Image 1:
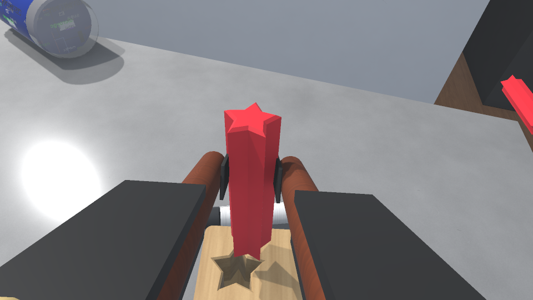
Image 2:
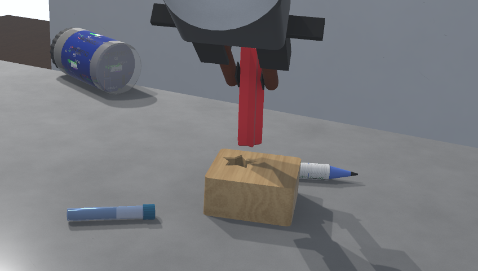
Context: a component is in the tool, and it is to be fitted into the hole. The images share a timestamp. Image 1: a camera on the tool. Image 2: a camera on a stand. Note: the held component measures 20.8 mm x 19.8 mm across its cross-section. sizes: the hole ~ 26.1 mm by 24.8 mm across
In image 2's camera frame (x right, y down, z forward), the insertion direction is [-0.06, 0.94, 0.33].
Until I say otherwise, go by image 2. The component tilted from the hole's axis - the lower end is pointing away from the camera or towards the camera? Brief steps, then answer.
If it were straight, the component would be seen about 70° from end-on
It's seen about 73° from end-on
Its upper end leans 73 - 70 = 3° away from the camera, so its lower end points towards the camera
=> towards

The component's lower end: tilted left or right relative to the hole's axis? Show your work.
Lower end at (248, 144)
50 mm back along its center line: (250, 84)
If it were straight, that would be at (252, 85)
The difference has a component of 1.8 px left
At about 1.26 px/mm, that's 1.8 / 1.26 = 1.4 mm
Its upper end leans asin(1.4 / 50) = 2° that way, so its lower end points right
=> right

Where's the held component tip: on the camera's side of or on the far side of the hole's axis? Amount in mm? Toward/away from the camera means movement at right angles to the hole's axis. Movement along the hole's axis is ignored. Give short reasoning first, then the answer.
Image 2: lower end at (248, 144), hole at (239, 161)
Image 1: lower end at (250, 244), hole at (237, 267)
Let g be the gap along the axis, d the offset away from image 2's camera, and s the offset to the right in image 2
s ≈ 6.7 mm
In image 2 it looks 14.4 mm out along the axis: 0.93 g + 0.37 d = 14.4
In image 1 it looks 11.2 mm out along the axis: 0.42 g + 0.9 d + 0.08 s = 11.2
Solving: g = 13.2 mm, d = 5.7 mm
=> far side, 5.7 mm

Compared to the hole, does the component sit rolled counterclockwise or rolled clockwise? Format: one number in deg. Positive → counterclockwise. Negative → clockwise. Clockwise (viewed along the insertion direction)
-7

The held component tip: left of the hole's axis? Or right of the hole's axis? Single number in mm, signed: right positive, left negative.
+6.7
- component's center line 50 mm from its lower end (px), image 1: (250, 178)
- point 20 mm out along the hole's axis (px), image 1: (237, 249)
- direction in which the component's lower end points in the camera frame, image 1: [-0.04, 0.74, 0.67]
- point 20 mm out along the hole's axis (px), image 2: (240, 138)
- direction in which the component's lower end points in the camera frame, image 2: [-0.03, 0.96, 0.28]
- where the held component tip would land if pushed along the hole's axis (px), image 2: (247, 159)
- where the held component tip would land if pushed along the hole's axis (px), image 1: (249, 256)
